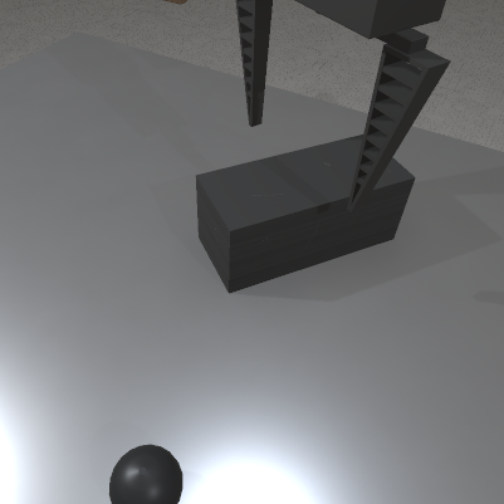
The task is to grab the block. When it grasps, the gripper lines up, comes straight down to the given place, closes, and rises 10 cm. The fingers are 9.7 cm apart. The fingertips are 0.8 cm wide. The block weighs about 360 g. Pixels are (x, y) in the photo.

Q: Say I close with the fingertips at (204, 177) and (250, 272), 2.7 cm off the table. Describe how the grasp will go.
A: It's held firmly, and lifts cleanly.
